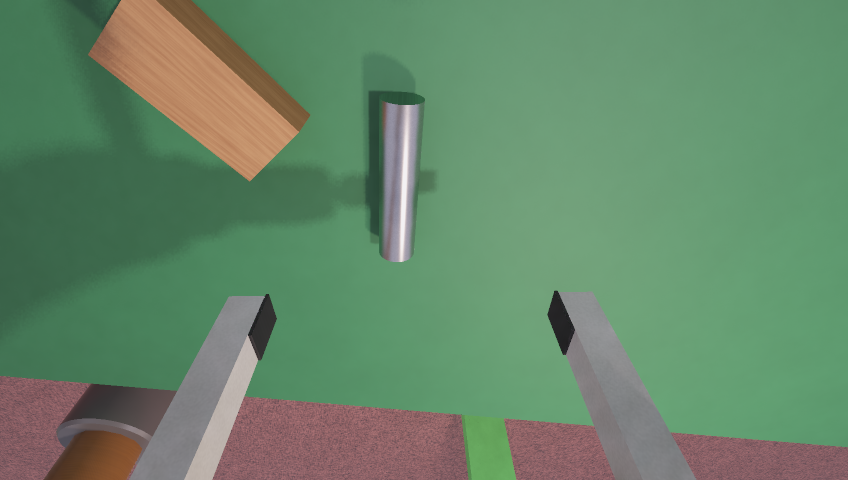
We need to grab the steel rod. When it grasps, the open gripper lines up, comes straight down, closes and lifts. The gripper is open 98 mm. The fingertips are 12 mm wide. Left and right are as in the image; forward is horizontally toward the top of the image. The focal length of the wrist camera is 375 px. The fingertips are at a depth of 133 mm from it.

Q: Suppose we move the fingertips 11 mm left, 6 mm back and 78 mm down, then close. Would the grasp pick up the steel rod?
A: No.

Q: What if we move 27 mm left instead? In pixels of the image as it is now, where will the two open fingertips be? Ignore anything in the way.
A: (195, 307) and (475, 304)

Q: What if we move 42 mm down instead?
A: (301, 236) and (522, 234)
